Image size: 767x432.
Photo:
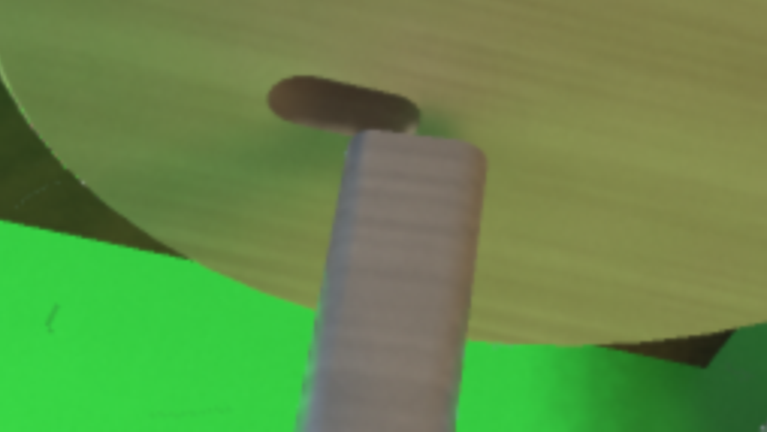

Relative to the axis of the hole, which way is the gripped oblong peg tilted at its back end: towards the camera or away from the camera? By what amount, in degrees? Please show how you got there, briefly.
Tip at [417, 156]
10 mm back along its center line: [396, 286]
If it were straight, that would be at [416, 300]
The difference has a component of 11.2 px towards the camera
At about 9.91 px/mm, that's 11.2 / 9.91 = 1.1 mm
Its back end leans asin(1.1 / 10) = 6° that way, so its tip points away from the camera
Answer: 6 degrees towards
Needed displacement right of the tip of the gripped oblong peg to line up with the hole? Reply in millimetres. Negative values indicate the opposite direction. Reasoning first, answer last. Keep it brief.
Tip at [417, 156], hole at [344, 109]
Gap along the axis ≈ 3.1 mm
Pushed straight in, it lands at [417, 115]
Its miss has a component of 73.1 px right
Scale that way ≈ 16.15 px/mm
Offset = 73.1 / 16.15 = 4.5 mm
Answer: -4.5
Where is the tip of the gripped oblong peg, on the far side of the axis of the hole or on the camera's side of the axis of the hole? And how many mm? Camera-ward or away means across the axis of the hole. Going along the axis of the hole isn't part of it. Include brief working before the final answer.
Tip at [417, 156], hole at [344, 109]
Gap along the axis ≈ 3.1 mm
Pushed straight in, it lands at [417, 115]
Its miss has a component of 4.5 px away from the camera
Scale that way ≈ 10.02 px/mm
Offset = 4.5 / 10.02 = 0.4 mm
Answer: 0.4 mm to the far side
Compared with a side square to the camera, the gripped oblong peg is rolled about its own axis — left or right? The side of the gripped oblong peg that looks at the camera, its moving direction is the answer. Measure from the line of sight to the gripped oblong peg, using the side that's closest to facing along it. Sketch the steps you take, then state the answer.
Across its tip, its midline runs from [348, 148] to [486, 165]
Square to the camera, that would run from [348, 144] to [486, 168]
So it's rolled about 5° left
Answer: left
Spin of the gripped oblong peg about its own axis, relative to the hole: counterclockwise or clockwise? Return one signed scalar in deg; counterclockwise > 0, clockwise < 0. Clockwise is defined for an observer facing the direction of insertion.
18
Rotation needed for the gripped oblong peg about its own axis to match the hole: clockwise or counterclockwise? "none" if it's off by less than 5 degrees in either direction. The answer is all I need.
clockwise
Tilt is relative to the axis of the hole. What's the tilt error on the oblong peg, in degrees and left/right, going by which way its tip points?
7° right
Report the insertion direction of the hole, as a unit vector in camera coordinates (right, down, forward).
[0.04, -0.65, 0.76]
